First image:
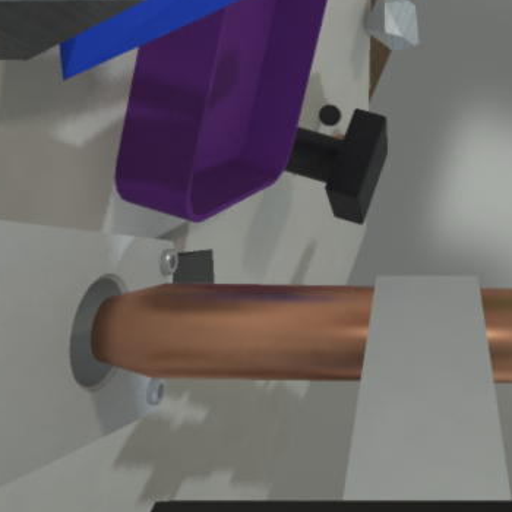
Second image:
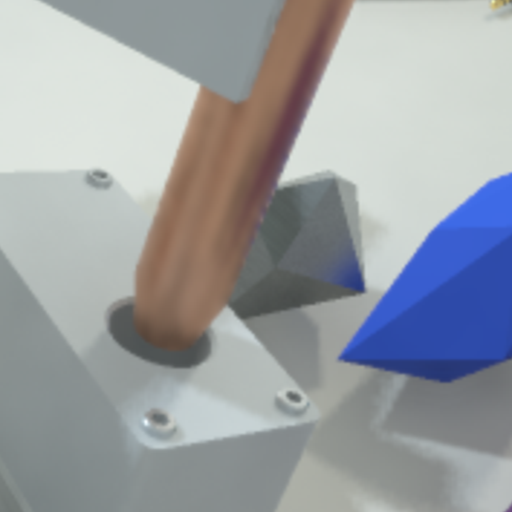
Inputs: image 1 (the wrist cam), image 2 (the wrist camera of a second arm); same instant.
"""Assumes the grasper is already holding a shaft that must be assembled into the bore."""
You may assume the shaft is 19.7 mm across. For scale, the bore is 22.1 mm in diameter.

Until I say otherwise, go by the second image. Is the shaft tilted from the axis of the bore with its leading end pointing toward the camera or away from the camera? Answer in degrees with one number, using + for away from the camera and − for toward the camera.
2

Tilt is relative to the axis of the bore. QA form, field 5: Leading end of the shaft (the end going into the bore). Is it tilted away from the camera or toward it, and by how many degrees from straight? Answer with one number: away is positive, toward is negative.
2°

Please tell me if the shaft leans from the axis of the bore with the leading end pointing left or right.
left

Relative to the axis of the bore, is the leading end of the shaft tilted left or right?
left
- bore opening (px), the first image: (103, 331)
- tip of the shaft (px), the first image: (106, 328)
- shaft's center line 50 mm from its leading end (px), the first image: (341, 332)
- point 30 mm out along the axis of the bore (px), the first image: (243, 333)
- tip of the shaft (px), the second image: (164, 329)
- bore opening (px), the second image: (161, 330)
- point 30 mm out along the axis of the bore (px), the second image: (204, 207)
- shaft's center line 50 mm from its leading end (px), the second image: (246, 118)
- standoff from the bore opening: 0 mm
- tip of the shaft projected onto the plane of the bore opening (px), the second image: (164, 331)
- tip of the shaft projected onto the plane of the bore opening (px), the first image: (104, 328)

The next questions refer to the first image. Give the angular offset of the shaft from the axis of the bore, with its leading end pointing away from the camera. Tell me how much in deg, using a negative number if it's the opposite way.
-3

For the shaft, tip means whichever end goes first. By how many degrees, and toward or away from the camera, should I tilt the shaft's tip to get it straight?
3 degrees, away from the camera.
